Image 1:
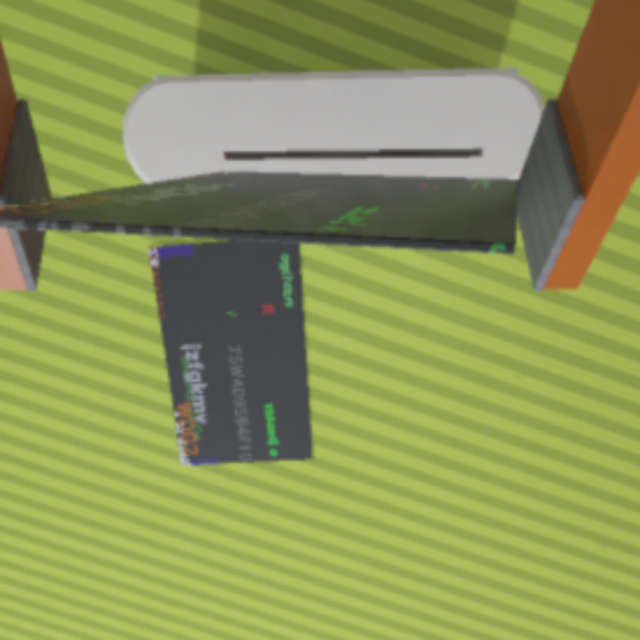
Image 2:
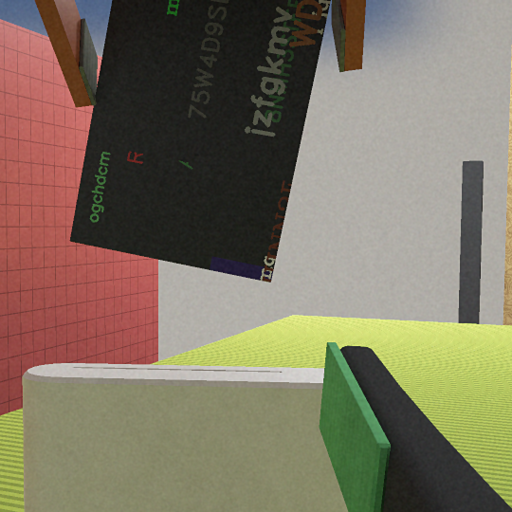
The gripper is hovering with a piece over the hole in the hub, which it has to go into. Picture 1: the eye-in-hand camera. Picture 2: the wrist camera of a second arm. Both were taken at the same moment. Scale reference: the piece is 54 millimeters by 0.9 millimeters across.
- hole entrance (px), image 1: (351,154)
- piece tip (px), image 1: (363,177)
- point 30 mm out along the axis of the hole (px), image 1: (352,167)
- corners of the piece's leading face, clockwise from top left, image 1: (230,170), (509,178), (508,184), (230,175)
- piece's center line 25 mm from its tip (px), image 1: (336,186)
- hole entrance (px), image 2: (175,369)
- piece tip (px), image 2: (168,261)
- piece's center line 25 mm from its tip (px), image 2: (187,166)
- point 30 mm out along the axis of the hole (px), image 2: (175,254)
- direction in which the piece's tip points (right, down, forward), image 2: [-0.19, 0.97, 0.14]
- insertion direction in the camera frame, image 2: [0.00, 1.00, 0.07]
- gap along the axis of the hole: 28.2 mm
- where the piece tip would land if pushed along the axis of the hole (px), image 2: (168,368)
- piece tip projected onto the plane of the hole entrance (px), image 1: (360,163)

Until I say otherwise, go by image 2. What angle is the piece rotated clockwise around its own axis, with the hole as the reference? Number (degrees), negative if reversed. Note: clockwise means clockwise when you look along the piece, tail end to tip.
1

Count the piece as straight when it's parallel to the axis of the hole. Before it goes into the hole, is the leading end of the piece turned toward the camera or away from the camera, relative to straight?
away

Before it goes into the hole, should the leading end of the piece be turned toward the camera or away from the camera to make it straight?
toward

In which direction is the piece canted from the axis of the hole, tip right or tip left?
left

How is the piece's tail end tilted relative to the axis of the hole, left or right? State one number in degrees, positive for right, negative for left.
11

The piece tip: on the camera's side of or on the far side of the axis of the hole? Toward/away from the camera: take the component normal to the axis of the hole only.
far side

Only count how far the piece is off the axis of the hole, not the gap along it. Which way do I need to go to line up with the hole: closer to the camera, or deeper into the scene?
Closer to the camera.

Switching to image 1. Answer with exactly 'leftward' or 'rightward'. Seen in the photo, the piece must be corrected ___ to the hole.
leftward
